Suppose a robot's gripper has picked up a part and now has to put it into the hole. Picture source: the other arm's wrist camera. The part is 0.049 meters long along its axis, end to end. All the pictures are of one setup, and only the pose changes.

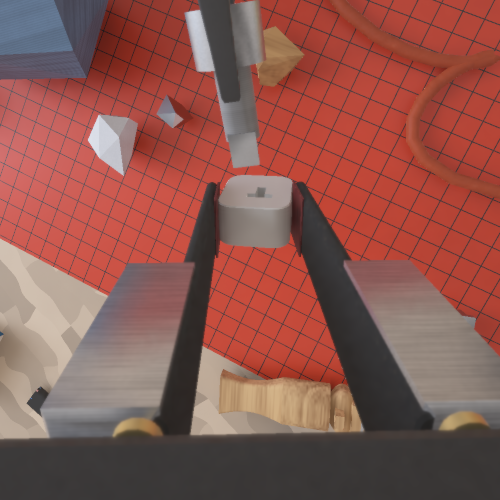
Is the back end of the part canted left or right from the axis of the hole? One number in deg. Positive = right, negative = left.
-7
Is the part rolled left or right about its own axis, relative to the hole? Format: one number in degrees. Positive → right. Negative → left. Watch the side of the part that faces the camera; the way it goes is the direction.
7
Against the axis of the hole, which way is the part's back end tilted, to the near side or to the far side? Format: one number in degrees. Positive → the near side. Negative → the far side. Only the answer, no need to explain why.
5
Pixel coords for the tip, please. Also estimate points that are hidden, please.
(246, 161)

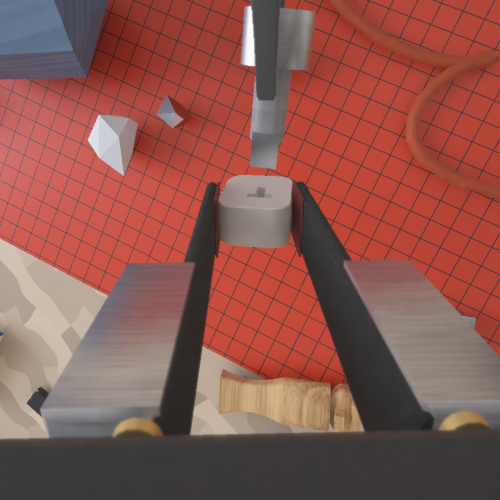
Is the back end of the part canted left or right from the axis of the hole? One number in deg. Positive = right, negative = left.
6
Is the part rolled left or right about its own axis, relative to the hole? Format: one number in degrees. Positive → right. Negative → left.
0
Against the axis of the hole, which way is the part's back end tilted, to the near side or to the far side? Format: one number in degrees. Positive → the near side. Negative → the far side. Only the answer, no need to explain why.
-2
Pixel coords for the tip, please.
(263, 164)

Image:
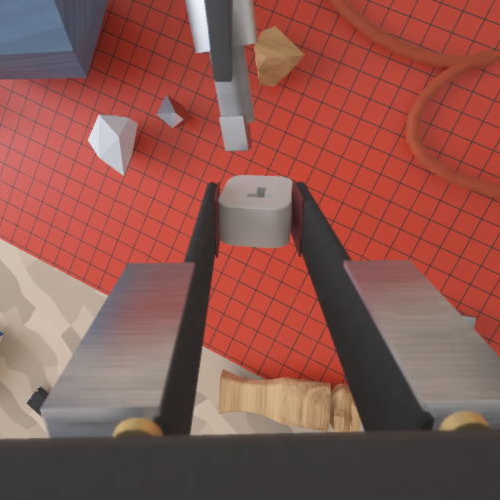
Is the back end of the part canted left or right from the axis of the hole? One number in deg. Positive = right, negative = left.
-8
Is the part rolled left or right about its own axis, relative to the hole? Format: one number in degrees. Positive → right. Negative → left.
-18
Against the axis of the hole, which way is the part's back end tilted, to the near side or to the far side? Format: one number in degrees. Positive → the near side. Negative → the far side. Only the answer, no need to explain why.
-1
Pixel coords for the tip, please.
(242, 146)

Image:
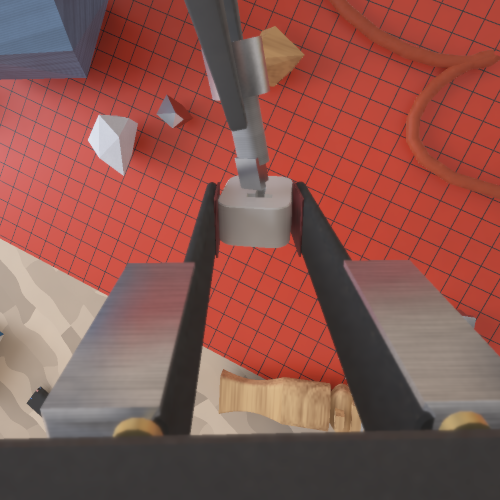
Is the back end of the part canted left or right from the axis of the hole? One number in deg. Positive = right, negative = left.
-10
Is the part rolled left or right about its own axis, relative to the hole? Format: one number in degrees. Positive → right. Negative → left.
-27
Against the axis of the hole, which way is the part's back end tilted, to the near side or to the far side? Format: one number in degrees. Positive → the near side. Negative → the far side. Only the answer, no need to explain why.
0
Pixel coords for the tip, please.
(258, 184)

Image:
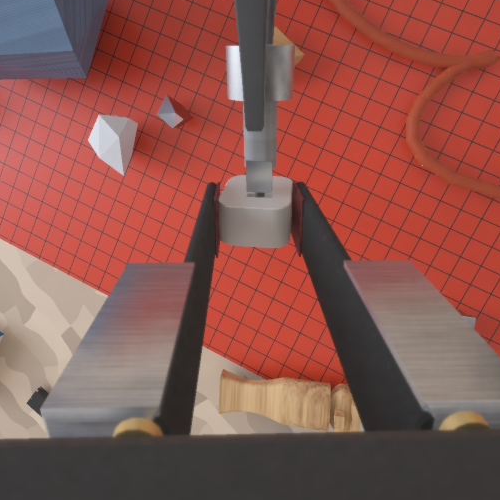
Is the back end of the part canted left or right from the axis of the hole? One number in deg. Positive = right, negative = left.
0
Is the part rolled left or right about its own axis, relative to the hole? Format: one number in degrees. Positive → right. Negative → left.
0
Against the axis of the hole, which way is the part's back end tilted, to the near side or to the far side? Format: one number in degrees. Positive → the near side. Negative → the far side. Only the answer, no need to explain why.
0
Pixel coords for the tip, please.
(260, 187)

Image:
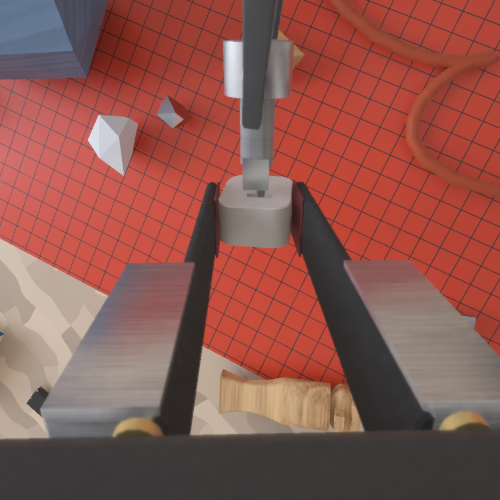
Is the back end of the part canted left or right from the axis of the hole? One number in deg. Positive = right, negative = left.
1
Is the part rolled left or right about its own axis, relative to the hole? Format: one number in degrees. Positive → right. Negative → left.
3
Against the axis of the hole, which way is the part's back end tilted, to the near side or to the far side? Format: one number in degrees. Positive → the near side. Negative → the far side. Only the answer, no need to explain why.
2
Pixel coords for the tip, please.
(256, 185)

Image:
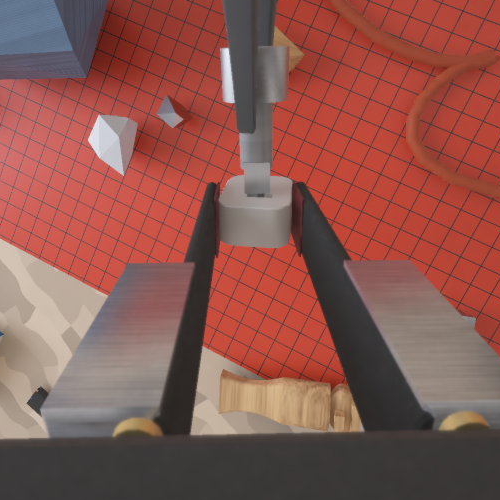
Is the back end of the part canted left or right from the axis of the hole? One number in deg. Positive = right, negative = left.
0
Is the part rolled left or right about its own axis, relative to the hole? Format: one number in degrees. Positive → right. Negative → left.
9
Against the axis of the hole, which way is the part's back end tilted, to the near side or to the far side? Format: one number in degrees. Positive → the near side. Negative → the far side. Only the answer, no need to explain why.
0
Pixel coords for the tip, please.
(256, 189)

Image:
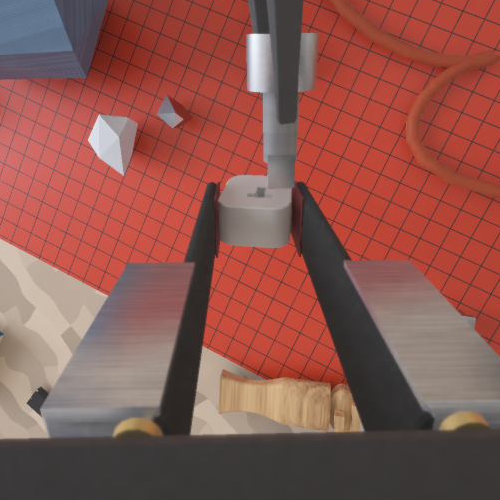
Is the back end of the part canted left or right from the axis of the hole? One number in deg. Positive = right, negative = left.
0
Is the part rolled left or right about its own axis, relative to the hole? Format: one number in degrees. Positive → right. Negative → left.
11
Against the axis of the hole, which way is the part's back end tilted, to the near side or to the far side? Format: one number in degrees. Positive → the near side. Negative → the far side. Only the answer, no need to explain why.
0
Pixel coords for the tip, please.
(279, 183)
